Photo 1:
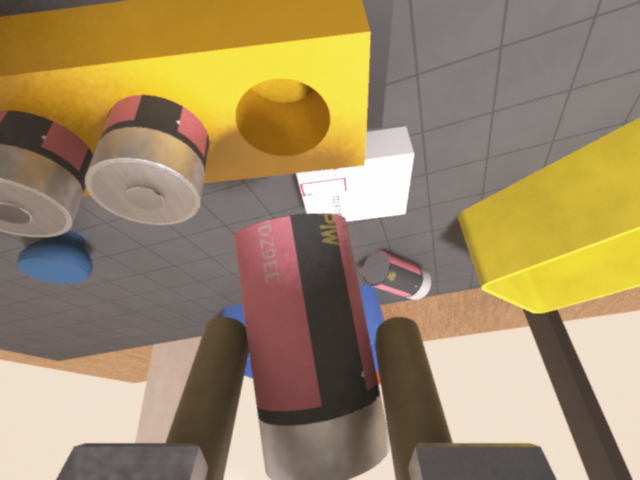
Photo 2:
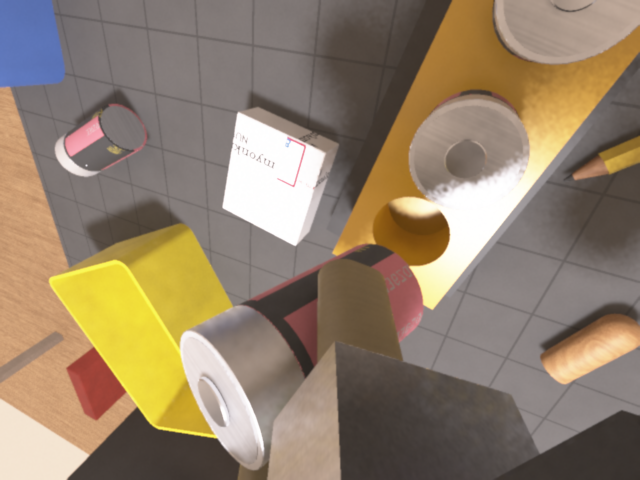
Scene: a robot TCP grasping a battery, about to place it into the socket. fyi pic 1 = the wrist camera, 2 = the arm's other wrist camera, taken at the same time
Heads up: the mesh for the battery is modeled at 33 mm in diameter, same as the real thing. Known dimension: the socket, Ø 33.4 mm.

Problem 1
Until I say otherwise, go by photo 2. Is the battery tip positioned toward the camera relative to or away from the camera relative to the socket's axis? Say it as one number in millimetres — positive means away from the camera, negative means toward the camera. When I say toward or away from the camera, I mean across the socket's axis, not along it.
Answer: 1.0
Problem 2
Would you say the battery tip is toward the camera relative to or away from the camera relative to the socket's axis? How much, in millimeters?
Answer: away, 1.0 mm
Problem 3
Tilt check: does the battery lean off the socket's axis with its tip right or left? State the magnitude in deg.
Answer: right, 22°
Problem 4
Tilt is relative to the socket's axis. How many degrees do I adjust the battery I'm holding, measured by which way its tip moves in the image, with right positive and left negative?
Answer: -22°
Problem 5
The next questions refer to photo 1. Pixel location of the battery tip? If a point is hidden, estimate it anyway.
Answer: (290, 229)
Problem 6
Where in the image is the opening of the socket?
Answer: (283, 121)
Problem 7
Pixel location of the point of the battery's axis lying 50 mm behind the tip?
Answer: (320, 409)
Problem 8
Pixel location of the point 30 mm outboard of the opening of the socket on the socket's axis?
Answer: (284, 187)
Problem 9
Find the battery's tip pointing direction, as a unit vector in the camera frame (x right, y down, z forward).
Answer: [-0.17, -0.97, 0.18]
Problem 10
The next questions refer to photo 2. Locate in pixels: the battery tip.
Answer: (379, 289)
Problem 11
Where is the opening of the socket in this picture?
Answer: (409, 233)
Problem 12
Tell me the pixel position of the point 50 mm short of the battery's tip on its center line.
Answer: (257, 372)
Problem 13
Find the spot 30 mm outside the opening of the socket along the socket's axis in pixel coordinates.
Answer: (395, 268)
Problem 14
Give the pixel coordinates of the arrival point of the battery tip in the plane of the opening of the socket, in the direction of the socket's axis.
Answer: (403, 233)
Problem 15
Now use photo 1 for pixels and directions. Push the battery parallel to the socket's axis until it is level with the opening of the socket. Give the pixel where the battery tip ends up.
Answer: (288, 126)
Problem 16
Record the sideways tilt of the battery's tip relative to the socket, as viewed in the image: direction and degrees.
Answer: Left, 8°
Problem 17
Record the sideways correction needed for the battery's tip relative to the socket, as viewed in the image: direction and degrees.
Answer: Right, 8°
